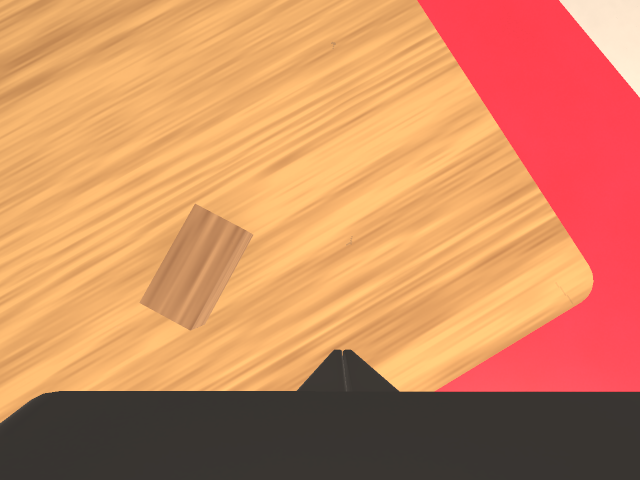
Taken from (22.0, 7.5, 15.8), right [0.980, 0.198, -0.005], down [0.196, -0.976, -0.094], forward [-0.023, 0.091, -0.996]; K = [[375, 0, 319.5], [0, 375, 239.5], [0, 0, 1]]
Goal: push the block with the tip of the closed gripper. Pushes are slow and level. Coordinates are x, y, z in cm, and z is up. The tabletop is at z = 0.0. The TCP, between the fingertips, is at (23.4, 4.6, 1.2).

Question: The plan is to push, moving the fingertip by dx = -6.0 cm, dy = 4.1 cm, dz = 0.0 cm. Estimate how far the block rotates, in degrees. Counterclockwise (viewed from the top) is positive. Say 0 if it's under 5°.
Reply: 40
